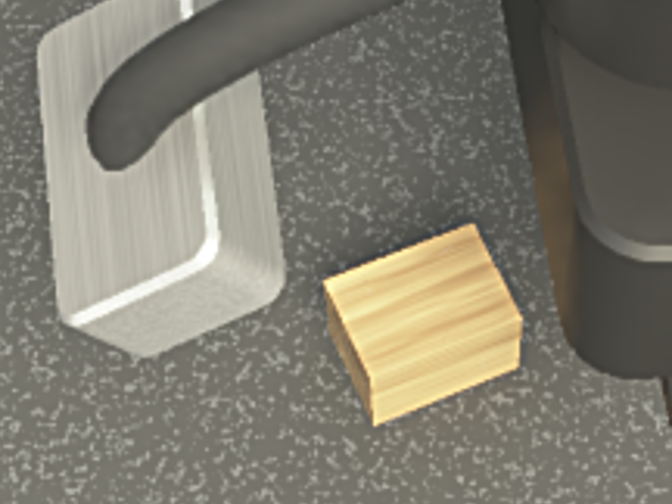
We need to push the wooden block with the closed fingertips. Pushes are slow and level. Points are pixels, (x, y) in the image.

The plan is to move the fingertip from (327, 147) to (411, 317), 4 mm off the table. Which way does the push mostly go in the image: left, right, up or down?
down

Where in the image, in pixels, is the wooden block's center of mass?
(423, 325)

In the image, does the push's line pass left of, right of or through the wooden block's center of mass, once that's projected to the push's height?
Through it

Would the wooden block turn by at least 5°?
No
